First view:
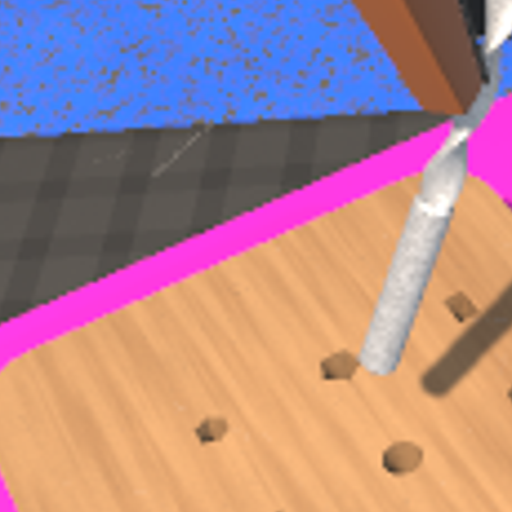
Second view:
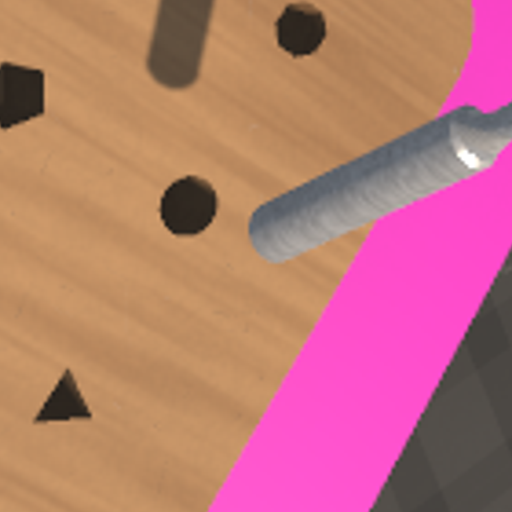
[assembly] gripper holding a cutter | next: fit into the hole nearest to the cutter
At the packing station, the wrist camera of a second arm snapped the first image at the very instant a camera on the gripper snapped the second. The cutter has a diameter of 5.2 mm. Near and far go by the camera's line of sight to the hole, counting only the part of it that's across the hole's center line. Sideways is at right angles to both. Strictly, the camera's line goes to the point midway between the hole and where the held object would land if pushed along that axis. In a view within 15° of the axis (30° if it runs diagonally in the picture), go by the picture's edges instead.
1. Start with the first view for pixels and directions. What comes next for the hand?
Tilt the cutter's rear end 27° left and 7° closer to the camera, pivoting on its leading end. Then push it straight in.
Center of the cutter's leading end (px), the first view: [377, 364]
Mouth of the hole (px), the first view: [402, 457]
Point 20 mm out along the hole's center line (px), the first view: [378, 366]
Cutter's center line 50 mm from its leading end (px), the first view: [493, 39]
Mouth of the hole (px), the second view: [188, 206]
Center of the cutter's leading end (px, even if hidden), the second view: [269, 234]
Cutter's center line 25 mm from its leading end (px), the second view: [463, 142]
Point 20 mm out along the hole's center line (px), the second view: [268, 233]
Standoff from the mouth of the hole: 0.0204 m
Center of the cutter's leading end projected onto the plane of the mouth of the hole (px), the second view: [187, 206]
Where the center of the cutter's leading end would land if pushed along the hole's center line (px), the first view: [401, 457]
